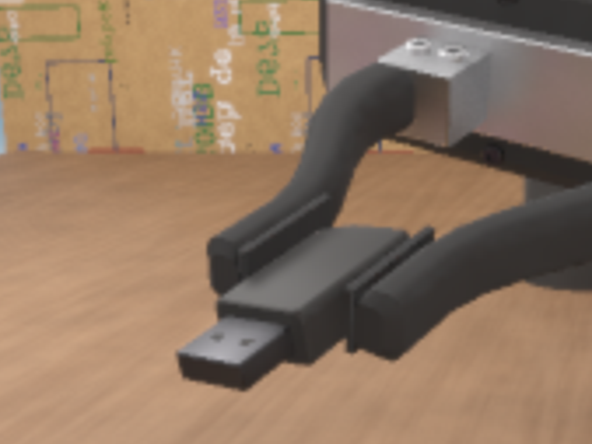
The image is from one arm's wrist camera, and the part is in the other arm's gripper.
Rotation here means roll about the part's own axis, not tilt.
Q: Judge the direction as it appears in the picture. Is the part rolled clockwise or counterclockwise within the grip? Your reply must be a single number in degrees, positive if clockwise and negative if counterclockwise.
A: -11
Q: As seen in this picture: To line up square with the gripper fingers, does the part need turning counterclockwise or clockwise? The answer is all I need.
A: clockwise
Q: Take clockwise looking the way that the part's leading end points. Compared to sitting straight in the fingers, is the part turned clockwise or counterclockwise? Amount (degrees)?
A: clockwise, 11 degrees
